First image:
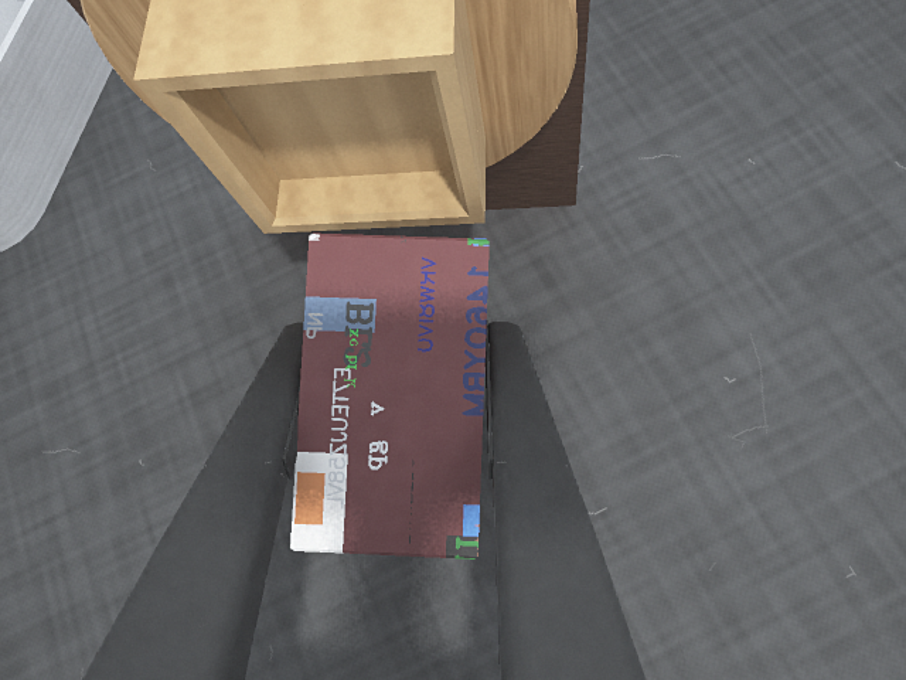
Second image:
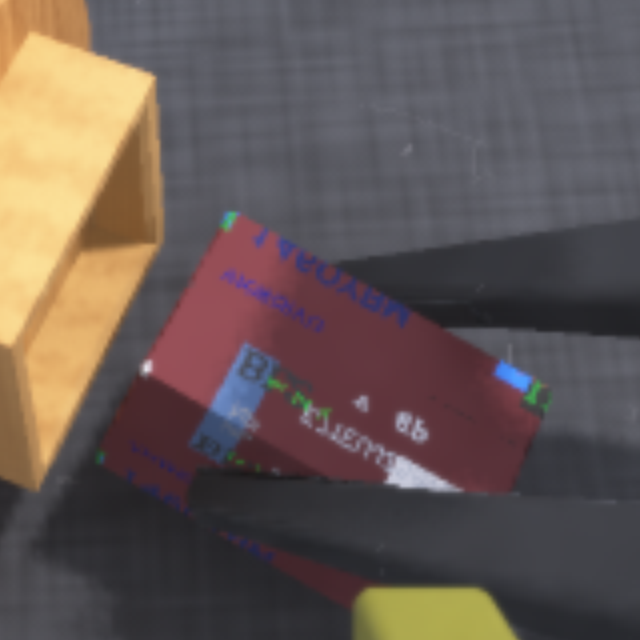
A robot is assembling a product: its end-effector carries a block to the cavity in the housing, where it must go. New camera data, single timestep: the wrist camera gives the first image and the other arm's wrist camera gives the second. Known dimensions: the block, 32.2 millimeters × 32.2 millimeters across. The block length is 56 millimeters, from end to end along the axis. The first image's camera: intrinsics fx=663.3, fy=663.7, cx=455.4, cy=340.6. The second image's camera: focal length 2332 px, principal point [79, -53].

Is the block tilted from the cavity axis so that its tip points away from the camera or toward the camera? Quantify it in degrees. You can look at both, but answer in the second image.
Toward, 11°

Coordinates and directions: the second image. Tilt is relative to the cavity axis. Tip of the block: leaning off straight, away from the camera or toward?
Toward

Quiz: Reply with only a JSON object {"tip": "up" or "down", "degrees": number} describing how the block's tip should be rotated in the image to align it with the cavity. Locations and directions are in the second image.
{"tip": "down", "degrees": 8}

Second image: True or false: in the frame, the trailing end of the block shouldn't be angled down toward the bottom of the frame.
True

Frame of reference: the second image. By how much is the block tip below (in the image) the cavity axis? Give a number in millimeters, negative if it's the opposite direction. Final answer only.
3.0

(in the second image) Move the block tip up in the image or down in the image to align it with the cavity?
Up

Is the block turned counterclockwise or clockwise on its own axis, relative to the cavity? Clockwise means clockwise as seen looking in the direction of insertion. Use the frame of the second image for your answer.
Clockwise

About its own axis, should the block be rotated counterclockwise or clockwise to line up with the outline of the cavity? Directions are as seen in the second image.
Counterclockwise

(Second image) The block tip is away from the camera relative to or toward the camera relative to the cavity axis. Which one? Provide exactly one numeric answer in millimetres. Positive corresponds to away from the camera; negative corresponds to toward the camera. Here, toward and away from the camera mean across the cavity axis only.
24.7
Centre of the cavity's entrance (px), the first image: [338, 163]
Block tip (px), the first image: [407, 254]
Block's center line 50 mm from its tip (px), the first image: [396, 505]
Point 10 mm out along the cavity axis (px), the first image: [333, 214]
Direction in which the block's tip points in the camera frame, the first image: [0.04, -1.00, 0.09]
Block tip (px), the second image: [160, 335]
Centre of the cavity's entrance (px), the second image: [95, 288]
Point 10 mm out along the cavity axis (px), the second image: [157, 312]
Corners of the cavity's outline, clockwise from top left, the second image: [144, 113], [153, 247], [46, 457], [27, 335]
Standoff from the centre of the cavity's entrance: 6.3 mm
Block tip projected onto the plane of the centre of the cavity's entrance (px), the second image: [124, 320]
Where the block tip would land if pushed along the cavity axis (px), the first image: [409, 227]

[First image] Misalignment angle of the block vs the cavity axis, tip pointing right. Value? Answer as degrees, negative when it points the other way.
-1

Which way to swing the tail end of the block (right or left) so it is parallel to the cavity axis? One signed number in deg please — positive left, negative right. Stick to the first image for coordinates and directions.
1
